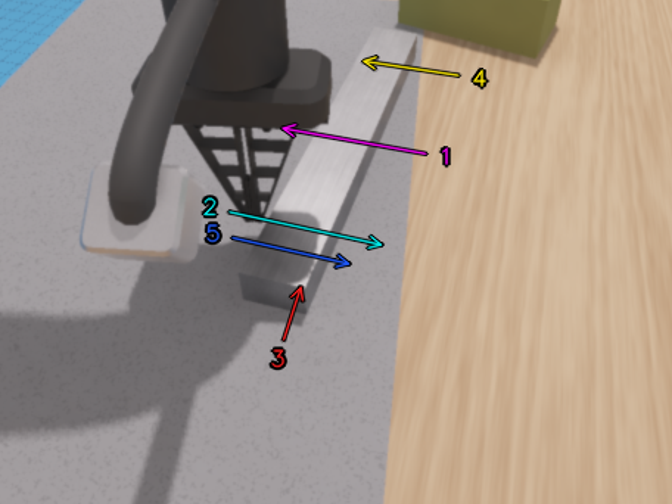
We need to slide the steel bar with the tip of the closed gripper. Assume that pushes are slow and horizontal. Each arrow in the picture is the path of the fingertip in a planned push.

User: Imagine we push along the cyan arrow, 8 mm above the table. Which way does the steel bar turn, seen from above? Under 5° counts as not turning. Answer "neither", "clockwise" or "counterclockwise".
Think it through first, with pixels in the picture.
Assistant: The push goes from [229, 211] to [381, 244].
In the picture, it goes mostly right.
The center of mass is at [348, 139].
The push's line passes below the center of mass.
Pushing right, below the center of mass, turns it counterclockwise.
Answer: counterclockwise
